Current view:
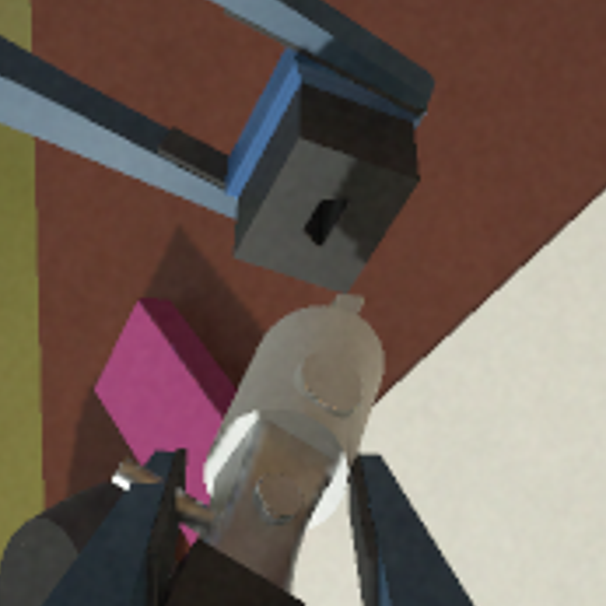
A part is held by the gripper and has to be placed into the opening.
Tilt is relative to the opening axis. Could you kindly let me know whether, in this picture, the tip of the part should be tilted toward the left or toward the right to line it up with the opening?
The tip should be tilted toward the left.
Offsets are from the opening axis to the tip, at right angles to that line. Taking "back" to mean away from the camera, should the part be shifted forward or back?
forward
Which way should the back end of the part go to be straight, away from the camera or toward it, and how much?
Away from the camera, 8 degrees.
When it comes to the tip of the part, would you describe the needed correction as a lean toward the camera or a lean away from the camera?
Toward
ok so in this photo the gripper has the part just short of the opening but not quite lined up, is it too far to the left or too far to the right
too far to the right
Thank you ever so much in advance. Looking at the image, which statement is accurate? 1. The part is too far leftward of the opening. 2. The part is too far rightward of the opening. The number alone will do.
2
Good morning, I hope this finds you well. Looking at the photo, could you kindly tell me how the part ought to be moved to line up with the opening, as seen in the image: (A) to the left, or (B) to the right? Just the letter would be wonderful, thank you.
A
